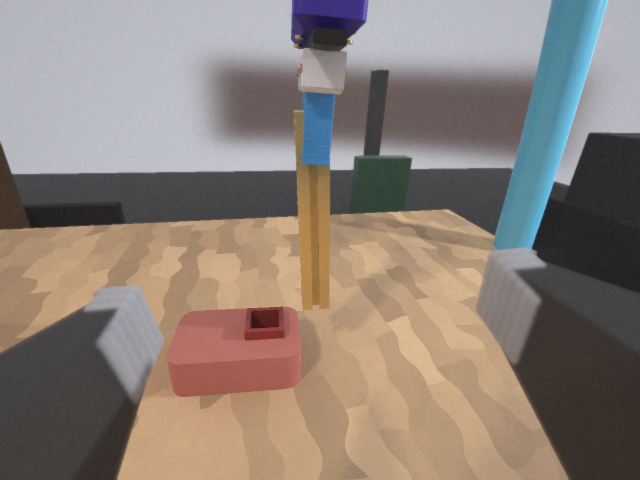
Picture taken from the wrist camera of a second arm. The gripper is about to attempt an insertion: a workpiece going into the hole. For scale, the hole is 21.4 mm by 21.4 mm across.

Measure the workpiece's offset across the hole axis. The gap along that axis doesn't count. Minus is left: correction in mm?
-38.2 mm
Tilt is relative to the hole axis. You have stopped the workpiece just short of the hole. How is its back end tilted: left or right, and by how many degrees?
Left, 3°
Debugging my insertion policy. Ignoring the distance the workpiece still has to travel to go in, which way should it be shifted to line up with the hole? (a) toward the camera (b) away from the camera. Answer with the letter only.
a
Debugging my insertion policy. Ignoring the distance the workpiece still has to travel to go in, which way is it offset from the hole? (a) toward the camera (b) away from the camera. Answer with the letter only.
b
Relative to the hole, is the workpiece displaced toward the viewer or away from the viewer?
Away from the viewer
